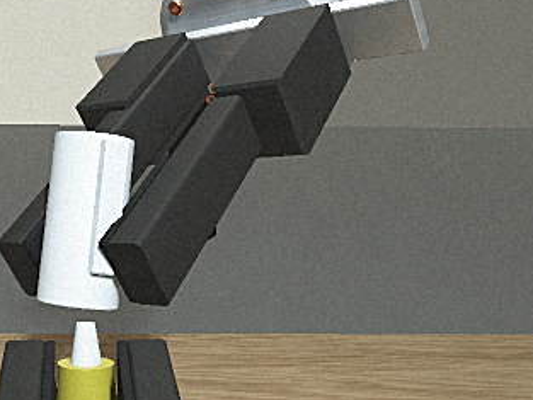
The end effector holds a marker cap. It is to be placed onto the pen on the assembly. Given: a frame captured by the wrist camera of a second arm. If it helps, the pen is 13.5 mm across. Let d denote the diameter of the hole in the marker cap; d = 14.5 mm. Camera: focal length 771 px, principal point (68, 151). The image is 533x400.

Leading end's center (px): (76, 304)
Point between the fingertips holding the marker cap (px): (77, 272)
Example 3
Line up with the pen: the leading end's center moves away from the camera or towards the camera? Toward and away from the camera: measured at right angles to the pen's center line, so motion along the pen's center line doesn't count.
Towards
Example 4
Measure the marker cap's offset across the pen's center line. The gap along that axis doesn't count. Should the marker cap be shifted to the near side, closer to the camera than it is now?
Yes
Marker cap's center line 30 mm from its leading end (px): (91, 171)
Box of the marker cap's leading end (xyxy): [36, 299, 117, 310]
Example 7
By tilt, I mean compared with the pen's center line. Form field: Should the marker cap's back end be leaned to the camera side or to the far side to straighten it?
The back end should be leaned 5° to the camera side.
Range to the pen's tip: 17.1 cm
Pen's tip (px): (85, 323)
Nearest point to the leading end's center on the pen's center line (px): (85, 308)
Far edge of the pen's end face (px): (85, 321)
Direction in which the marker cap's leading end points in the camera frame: [-0.11, 0.99, -0.12]
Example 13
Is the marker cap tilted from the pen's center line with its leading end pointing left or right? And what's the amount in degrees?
Left, 7°
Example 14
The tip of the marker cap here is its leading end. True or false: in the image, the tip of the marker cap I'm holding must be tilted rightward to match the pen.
True
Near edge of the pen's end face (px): (85, 325)
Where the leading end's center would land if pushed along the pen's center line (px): (77, 319)
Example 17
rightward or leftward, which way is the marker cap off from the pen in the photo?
leftward
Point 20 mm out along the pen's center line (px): (84, 230)
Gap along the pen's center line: 3.2 mm
